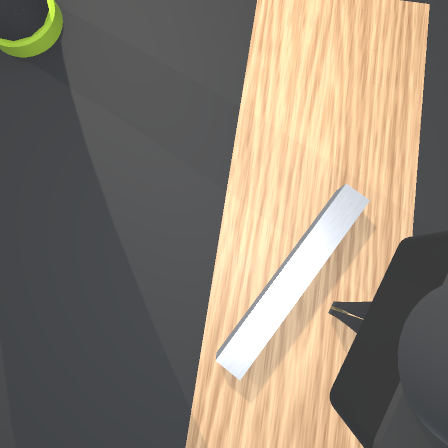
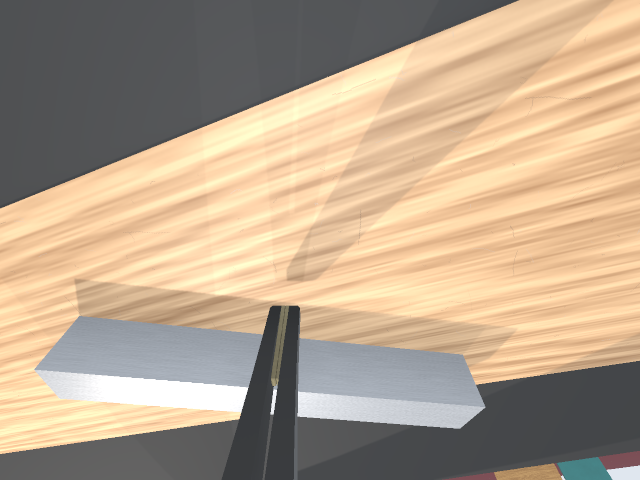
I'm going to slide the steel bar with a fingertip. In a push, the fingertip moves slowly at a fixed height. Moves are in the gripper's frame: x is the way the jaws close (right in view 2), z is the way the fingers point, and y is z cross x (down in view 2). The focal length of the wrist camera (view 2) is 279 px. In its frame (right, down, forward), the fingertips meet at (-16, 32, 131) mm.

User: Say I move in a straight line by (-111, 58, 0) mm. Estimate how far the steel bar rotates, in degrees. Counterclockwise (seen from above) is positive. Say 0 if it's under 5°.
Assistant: 15
